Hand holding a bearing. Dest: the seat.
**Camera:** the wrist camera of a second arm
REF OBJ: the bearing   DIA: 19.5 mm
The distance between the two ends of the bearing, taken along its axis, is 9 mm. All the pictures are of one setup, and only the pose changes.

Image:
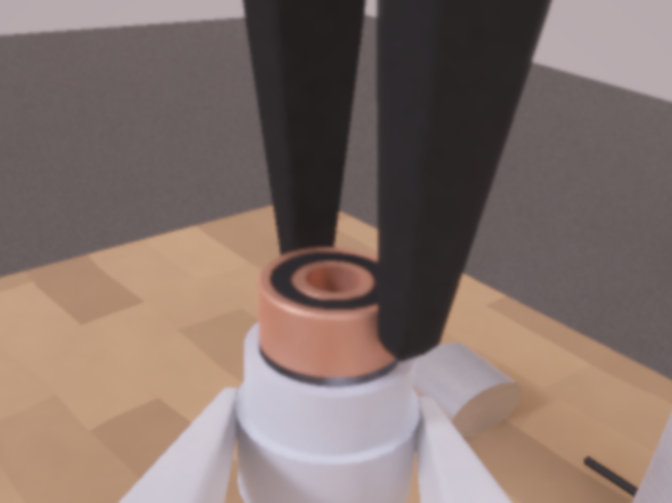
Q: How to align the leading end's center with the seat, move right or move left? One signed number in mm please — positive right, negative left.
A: 0.0
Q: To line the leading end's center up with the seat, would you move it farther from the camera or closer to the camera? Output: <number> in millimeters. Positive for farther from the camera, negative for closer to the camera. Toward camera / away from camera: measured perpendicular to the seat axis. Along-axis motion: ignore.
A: 0.0
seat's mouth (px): (330,345)

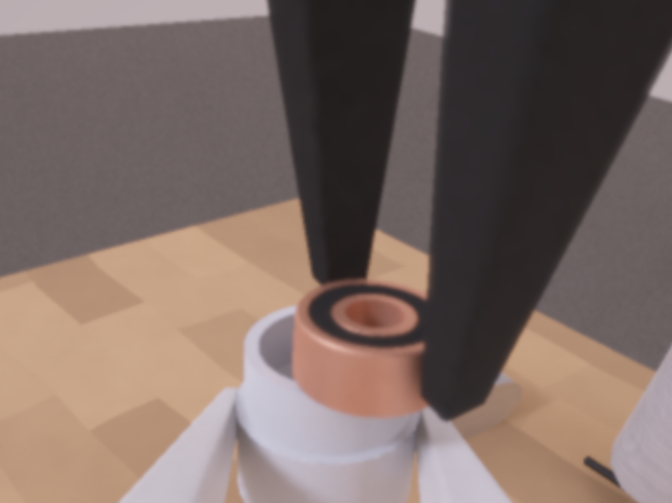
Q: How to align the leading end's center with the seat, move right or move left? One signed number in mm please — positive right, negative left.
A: -5.2
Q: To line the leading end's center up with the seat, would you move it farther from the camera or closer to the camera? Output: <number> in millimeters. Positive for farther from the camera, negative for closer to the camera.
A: 6.8
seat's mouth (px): (330,345)

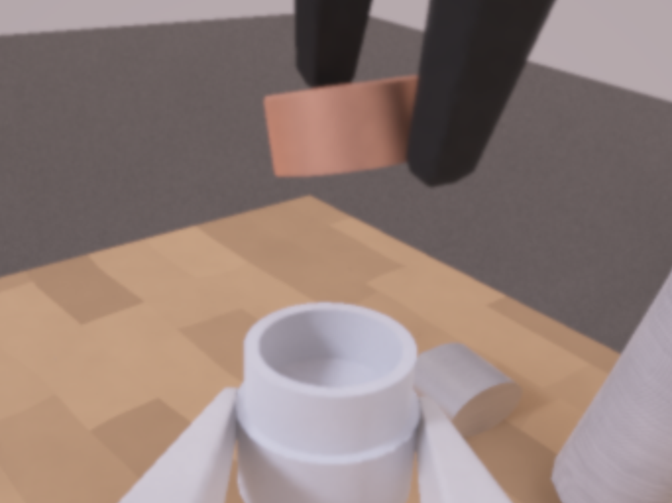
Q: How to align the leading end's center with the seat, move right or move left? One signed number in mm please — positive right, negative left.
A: -2.0
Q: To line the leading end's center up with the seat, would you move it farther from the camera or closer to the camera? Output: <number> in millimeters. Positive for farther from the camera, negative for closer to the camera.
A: -1.3
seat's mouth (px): (330,345)

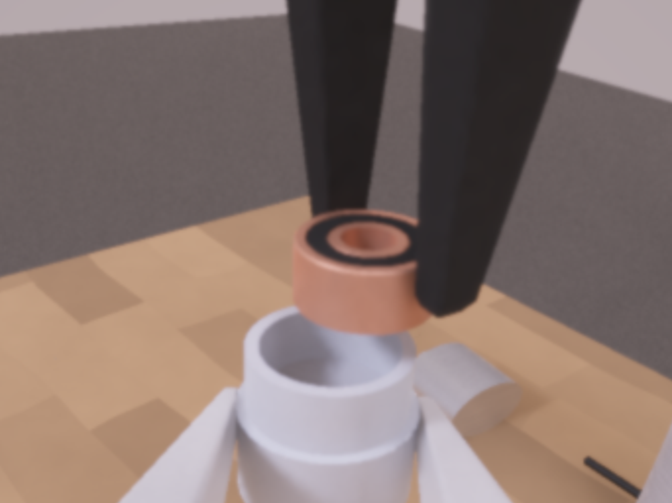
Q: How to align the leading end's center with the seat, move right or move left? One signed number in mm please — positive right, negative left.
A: -4.2
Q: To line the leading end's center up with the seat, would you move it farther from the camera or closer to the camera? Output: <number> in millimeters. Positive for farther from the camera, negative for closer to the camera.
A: -3.5
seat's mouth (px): (330,345)

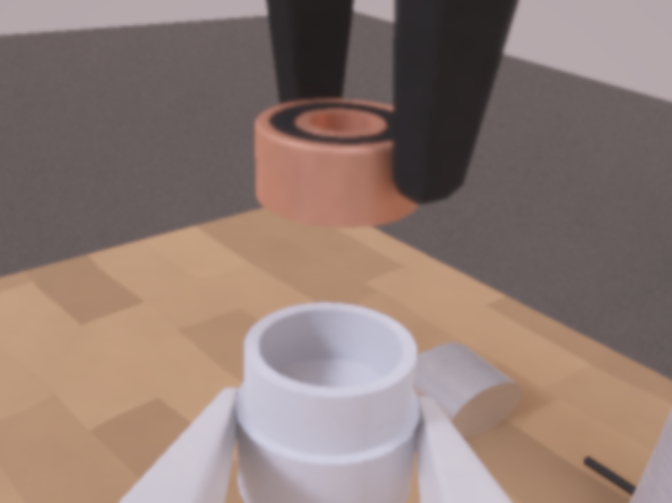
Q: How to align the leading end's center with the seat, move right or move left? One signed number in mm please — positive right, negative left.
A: 0.0
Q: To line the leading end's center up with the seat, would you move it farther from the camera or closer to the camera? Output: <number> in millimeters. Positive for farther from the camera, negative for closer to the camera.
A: 0.0
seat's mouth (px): (330,345)

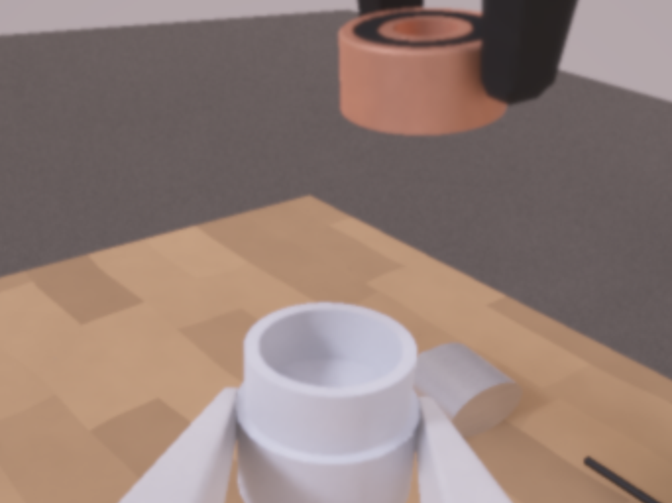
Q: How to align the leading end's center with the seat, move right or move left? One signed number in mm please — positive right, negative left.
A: -9.3
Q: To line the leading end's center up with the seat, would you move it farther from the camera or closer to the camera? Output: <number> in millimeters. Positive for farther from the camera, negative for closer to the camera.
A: -6.1
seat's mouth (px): (330,345)

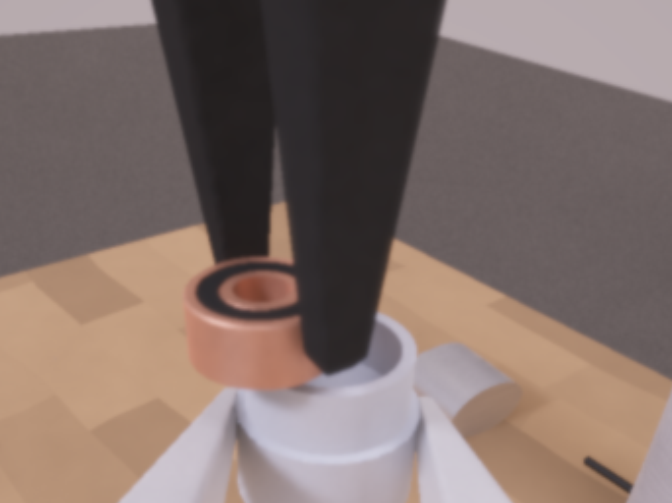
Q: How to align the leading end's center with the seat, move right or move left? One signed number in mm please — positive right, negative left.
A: 8.9
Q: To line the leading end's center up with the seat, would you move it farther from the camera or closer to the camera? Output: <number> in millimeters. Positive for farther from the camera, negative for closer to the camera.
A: 3.6
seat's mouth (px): (330,345)
